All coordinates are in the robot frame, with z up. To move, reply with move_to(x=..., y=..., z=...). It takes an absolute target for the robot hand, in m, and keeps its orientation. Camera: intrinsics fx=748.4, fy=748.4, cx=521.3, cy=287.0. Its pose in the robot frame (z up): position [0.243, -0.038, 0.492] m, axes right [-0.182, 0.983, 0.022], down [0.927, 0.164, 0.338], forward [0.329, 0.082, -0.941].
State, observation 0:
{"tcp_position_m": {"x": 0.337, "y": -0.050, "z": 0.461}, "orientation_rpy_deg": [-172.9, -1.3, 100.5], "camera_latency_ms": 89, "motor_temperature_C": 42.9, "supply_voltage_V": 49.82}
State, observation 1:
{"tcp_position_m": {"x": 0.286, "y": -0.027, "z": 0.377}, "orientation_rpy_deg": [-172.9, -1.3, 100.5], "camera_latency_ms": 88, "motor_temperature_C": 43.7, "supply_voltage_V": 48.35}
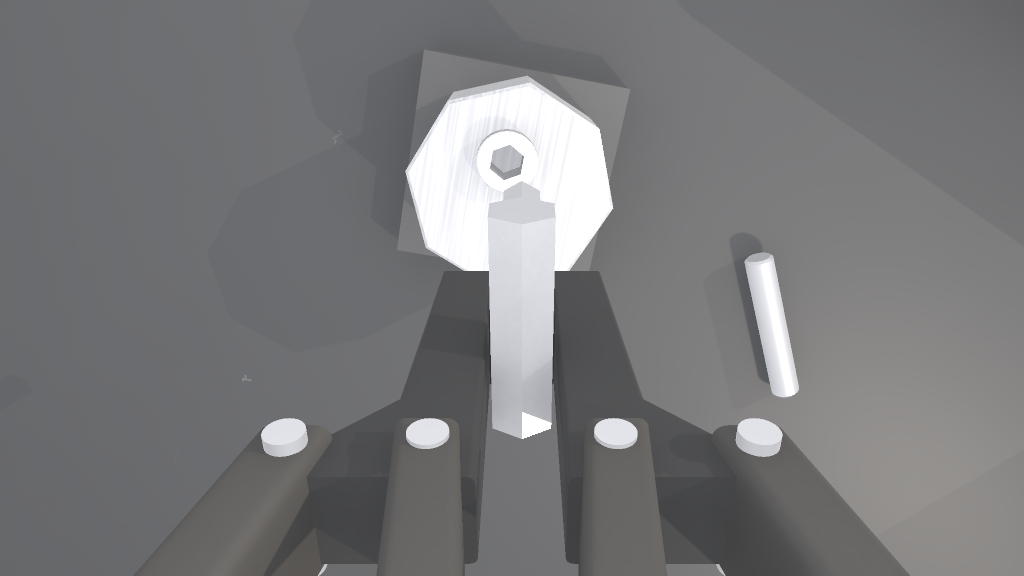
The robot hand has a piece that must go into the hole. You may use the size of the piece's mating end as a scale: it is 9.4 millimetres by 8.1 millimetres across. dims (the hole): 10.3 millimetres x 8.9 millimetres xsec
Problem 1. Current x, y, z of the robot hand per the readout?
{"x": 0.286, "y": -0.027, "z": 0.377}
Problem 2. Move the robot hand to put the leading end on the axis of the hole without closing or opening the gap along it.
move_to(x=0.286, y=-0.030, z=0.377)
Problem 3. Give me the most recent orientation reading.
[-172.9, -1.3, 100.5]
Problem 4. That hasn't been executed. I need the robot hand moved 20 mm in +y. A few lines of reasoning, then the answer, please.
Now at {"x": 0.286, "y": -0.027, "z": 0.377}
Move by {"x": 0.000, "y": 0.020, "z": 0.000}
x: 0.286 + 0.000 = 0.286
y: -0.027 + 0.020 = -0.007
z: 0.377 + 0.000 = 0.377
Answer: move_to(x=0.286, y=-0.007, z=0.377)
